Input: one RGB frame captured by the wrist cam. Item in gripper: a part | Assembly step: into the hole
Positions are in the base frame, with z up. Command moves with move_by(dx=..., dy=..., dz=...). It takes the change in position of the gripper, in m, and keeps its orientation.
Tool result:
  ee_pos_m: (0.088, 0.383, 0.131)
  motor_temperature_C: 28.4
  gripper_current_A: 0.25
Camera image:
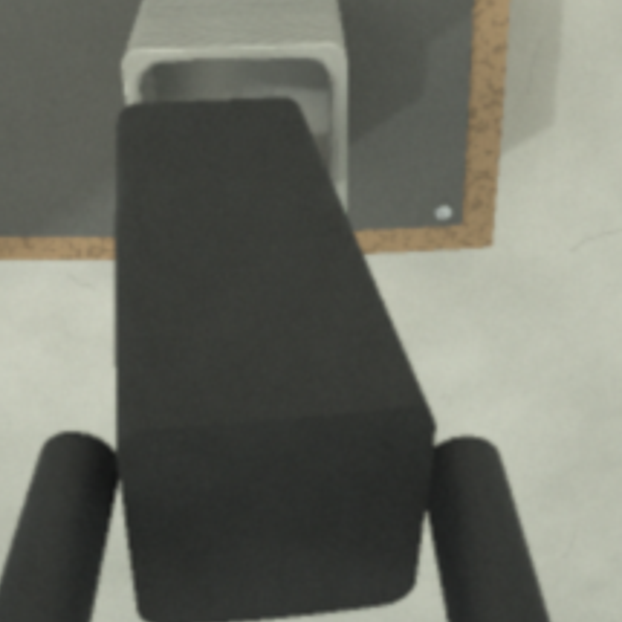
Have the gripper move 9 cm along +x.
move_by(dx=0.090, dy=0.000, dz=0.000)
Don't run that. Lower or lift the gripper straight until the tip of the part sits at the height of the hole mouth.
move_by(dx=0.000, dy=0.000, dz=-0.016)
